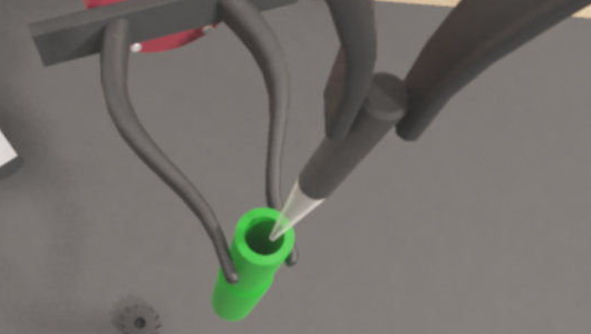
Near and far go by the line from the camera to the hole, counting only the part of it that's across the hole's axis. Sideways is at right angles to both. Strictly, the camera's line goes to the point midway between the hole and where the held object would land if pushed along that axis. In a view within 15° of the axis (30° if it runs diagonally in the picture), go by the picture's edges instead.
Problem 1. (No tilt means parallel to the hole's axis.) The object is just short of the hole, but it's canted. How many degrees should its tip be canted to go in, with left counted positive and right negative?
-3°

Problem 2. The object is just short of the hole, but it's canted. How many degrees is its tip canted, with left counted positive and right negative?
+3°

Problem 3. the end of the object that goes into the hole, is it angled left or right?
left

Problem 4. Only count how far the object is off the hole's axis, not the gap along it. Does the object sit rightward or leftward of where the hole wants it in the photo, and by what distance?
Rightward, 2.6 mm

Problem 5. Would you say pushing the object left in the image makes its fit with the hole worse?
No

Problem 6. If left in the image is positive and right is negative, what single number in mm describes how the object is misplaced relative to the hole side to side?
-2.6 mm

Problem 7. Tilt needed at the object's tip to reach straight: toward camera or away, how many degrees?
Away, 2°
